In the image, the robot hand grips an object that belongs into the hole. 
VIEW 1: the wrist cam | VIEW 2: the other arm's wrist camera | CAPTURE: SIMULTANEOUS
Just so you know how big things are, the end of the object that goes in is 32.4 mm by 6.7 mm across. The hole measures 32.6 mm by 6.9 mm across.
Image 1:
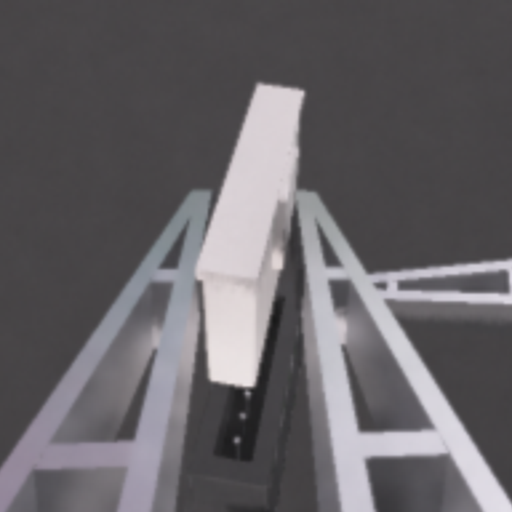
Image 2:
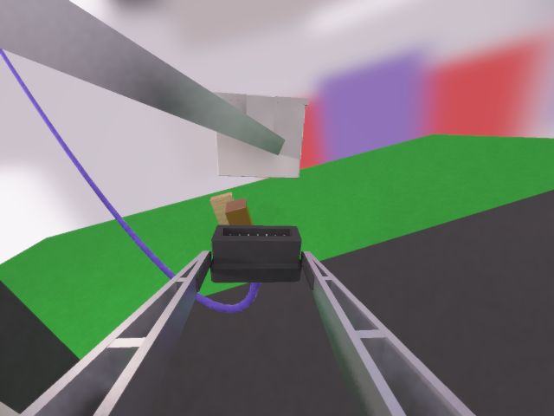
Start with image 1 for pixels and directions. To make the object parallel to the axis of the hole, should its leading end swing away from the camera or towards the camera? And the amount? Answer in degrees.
0°

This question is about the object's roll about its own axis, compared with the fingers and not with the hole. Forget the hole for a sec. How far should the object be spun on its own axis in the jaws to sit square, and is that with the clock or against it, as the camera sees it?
11 degrees against the clock

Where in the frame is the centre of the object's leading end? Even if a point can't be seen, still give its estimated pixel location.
(255, 287)

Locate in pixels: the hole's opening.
(252, 367)

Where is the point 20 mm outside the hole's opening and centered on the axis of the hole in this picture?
(254, 310)

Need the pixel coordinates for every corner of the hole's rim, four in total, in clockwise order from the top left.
(253, 290), (285, 295), (252, 462), (212, 455)

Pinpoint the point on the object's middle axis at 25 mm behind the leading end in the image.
(257, 185)

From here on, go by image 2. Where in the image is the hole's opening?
(257, 232)

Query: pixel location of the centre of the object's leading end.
(259, 175)

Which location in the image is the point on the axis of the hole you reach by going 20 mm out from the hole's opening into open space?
(258, 191)

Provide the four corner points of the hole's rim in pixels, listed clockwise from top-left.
(223, 228), (291, 229), (293, 236), (220, 235)

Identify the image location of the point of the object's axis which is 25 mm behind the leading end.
(260, 108)

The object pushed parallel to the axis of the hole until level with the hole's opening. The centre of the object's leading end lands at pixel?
(257, 232)

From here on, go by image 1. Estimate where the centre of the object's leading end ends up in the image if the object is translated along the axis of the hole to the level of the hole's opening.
(252, 367)
